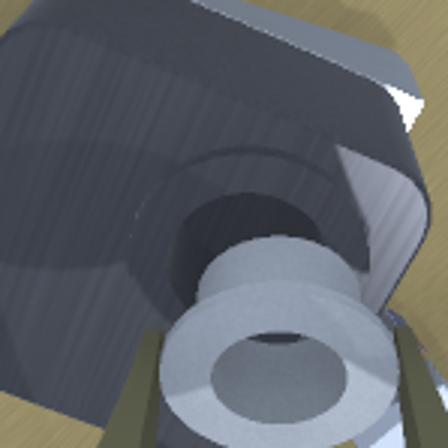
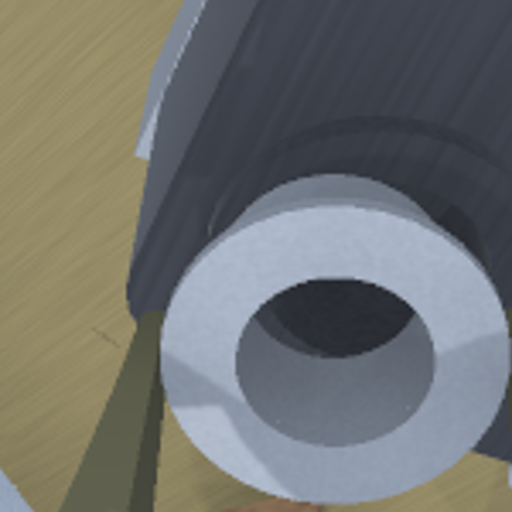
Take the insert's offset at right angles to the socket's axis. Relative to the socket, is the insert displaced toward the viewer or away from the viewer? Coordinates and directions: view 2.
Toward the viewer

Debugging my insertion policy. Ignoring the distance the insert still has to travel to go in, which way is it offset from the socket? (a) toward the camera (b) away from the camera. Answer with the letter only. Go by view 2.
a

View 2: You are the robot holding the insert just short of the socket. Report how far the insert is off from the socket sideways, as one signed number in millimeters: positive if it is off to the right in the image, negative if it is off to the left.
-5 mm

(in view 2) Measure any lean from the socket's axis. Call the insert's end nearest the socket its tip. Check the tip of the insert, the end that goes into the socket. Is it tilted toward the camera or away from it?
Away from it

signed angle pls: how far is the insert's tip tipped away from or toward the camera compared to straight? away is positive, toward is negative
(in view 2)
+11°

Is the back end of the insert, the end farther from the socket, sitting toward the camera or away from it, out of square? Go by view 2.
Toward the camera
